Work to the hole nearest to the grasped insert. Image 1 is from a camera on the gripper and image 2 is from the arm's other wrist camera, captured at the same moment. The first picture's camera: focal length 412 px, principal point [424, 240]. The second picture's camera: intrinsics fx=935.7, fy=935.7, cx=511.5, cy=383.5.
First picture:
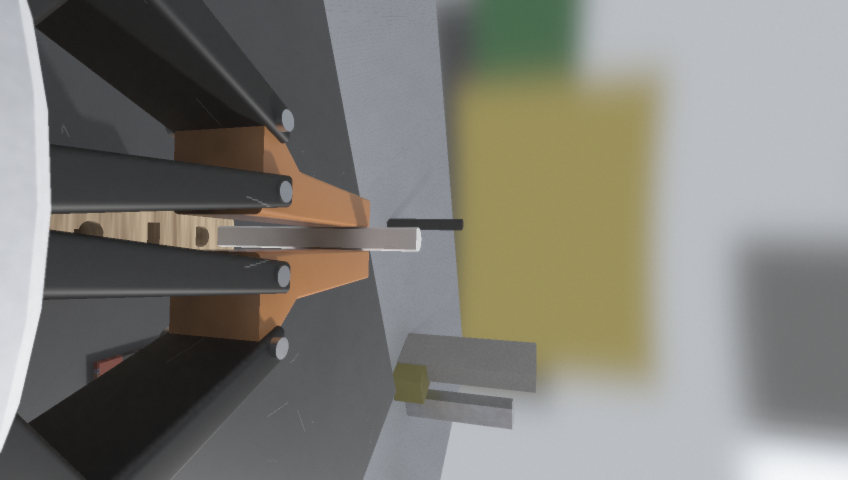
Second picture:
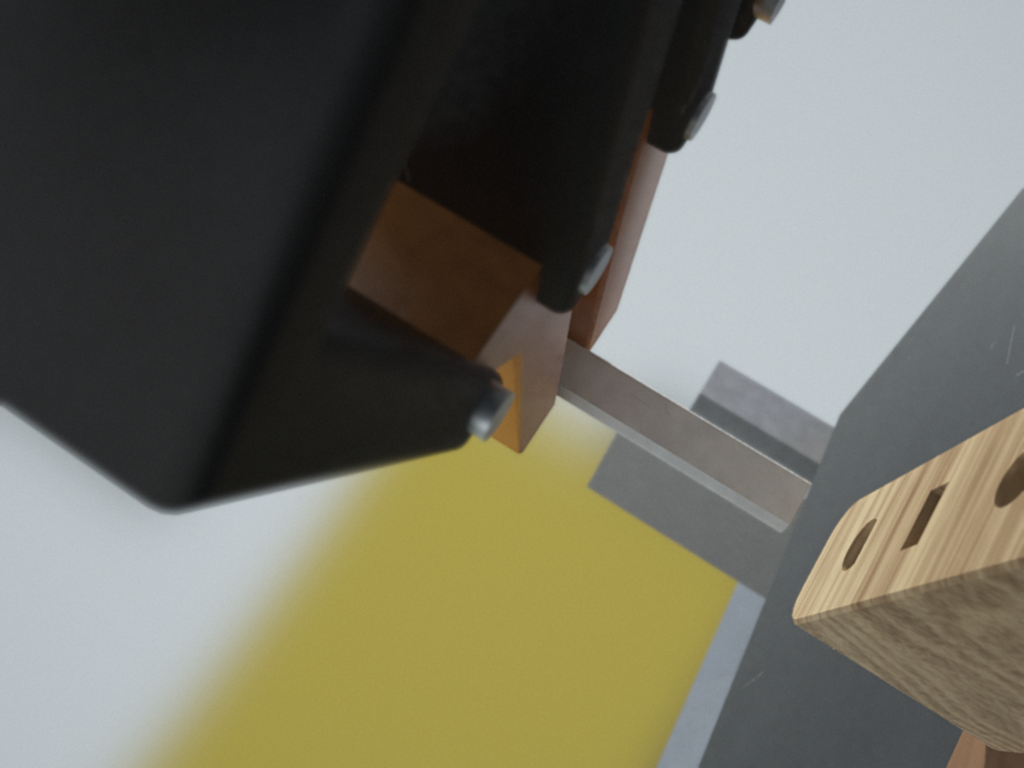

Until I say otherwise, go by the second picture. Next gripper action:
It's lined up and straight, so guide it straight in.
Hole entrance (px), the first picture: [200, 236]
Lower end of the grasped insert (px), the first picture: [221, 236]
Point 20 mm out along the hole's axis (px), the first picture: [246, 237]
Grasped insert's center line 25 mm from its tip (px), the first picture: [281, 237]
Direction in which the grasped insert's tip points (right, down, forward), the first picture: [-0.97, -0.02, 0.26]
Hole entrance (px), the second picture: [859, 544]
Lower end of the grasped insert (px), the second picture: [795, 507]
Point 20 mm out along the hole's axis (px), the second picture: [724, 463]
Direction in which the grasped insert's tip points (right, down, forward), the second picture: [0.84, 0.52, -0.16]
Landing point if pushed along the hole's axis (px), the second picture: [858, 546]
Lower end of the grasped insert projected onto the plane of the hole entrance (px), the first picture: [201, 235]
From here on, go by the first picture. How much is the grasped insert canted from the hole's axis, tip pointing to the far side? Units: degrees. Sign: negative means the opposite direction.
0.2
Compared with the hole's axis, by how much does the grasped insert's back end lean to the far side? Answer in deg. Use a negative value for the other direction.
-0.2
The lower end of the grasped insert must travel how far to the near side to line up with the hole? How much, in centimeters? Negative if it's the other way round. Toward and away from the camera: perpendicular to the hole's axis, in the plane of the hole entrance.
0.01
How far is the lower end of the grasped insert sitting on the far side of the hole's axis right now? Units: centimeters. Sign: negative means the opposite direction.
0.01
